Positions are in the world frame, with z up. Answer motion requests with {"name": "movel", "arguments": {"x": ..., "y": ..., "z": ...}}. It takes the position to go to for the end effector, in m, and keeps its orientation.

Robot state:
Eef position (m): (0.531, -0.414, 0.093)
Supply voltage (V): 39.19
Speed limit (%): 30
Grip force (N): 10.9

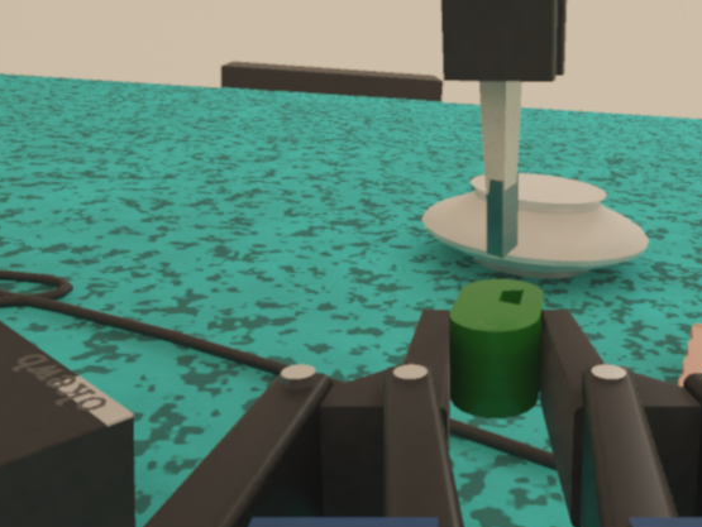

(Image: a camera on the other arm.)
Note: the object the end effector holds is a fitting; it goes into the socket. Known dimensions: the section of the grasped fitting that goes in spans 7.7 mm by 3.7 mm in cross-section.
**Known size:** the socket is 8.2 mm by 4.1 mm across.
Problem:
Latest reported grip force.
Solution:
10.9 N

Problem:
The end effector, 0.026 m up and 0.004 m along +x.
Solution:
{"name": "movel", "arguments": {"x": 0.535, "y": -0.414, "z": 0.119}}
